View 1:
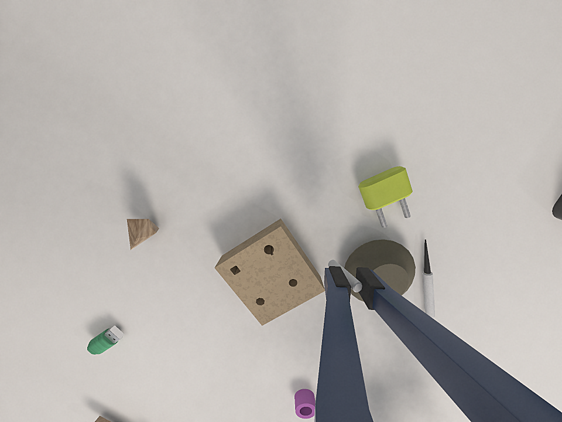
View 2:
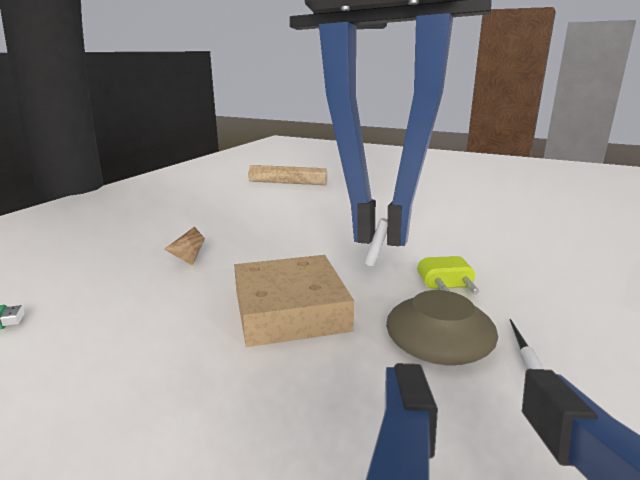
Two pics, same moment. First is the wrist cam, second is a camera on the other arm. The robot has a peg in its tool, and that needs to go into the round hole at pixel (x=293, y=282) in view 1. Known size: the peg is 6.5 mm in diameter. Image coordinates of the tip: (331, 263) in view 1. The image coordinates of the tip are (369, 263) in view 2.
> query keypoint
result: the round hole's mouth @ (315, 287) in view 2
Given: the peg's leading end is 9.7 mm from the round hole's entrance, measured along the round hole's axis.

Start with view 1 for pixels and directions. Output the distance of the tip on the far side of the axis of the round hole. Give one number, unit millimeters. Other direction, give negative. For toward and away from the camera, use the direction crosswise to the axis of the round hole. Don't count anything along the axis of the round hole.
-15
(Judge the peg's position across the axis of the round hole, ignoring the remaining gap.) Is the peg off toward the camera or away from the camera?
toward the camera
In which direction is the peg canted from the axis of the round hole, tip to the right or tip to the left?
left
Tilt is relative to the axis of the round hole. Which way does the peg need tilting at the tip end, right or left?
Right
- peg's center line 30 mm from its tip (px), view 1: (358, 287)
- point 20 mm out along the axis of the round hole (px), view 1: (294, 299)
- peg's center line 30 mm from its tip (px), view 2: (385, 220)
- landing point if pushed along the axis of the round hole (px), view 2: (368, 278)
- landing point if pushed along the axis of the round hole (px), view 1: (328, 257)
